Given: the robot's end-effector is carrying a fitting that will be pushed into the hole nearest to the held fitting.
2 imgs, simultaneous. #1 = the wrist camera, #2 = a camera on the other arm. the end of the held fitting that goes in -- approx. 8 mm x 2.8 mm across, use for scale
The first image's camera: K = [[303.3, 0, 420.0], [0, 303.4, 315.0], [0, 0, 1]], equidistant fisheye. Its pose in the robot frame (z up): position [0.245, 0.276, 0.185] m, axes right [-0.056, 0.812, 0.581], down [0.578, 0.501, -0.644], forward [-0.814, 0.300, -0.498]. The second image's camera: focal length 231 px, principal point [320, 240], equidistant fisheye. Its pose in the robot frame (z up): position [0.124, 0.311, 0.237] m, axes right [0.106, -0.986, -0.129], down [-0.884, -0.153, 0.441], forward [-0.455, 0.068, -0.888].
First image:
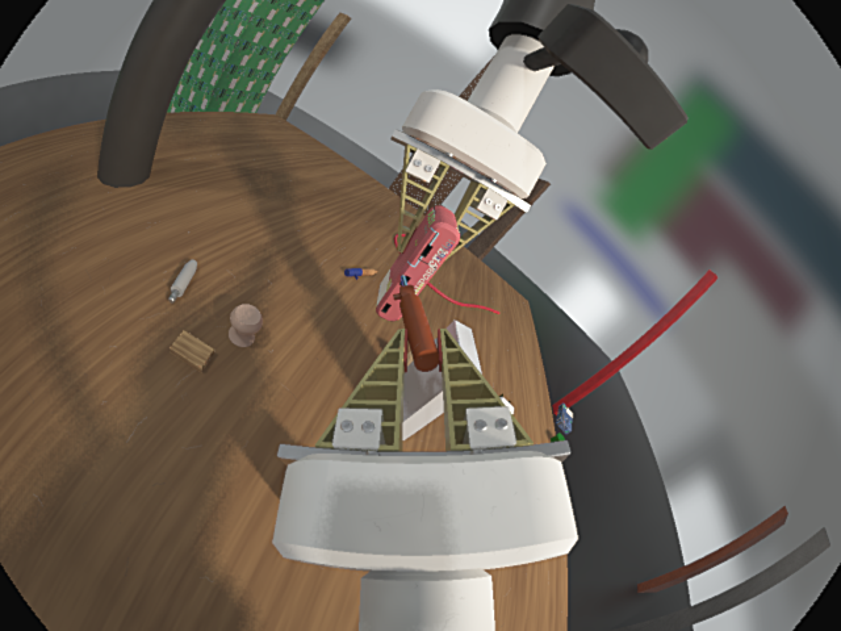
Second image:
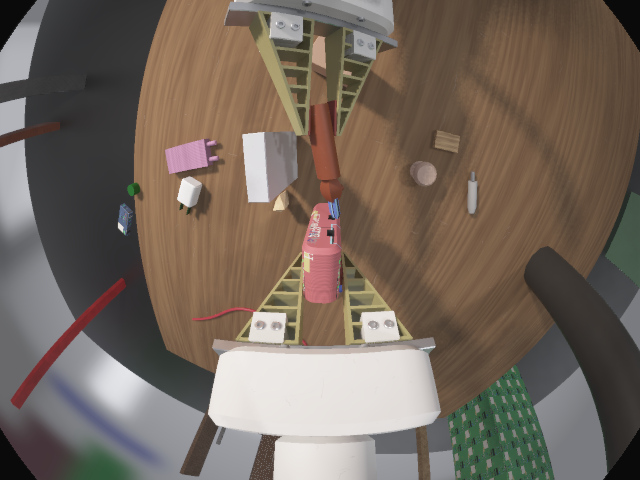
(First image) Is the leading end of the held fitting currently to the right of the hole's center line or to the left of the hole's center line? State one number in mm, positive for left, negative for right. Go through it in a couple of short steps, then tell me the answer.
Leading end at [402, 278], hole at [404, 281]
Gap along the axis ≈ 0.4 mm
Pushed straight in, it lands at [402, 277]
Its miss has a component of 2.6 px left
Scale that way ≈ 1.51 px/mm
Offset = 2.6 / 1.51 = 1.7 mm
Final answer: 1.7
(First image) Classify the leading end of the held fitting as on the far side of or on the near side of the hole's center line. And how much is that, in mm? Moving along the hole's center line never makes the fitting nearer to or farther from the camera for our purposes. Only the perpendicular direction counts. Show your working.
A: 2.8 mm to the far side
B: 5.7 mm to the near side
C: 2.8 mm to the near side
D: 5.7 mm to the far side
The first image: leading end at [402, 278], hole at [404, 281]
The second image: leading end at [335, 217], hole at [331, 217]
Let g be the gap along the axis, d the offset away from the first image's camera, and s the offset to the right in the first image
s ≈ -1.7 mm
In the first image it looks -2.1 mm out along the axis: 0.56 g + 0.83 d + 0.01 s = -2.1
In the second image it looks -0.2 mm out along the axis: 0.95 g + 0.29 d - 0.14 s = -0.2
Solving: g = 0.4 mm, d = -2.8 mm
Final answer: C
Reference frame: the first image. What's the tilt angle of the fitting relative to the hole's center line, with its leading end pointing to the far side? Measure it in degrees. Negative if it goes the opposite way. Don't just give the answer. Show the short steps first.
Leading end at [402, 278]
50 mm back along its center line: [417, 330]
If it were straight, that would be at [398, 330]
The difference has a component of 0.0 px to the near side
At about 1.37 px/mm, that's 0.0 / 1.37 = 0.0 mm
Its rear end leans asin(0.0 / 50) = 0° that way
Final answer: 0
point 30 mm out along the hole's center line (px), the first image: [403, 310]
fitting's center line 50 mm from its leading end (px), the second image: [322, 141]
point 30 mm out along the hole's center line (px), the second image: [332, 172]
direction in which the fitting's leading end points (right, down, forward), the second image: [0.18, 0.86, 0.48]
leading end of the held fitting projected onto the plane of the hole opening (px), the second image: [335, 218]
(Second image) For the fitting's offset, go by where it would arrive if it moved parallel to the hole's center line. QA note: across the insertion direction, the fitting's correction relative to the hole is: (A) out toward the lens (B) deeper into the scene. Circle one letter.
B
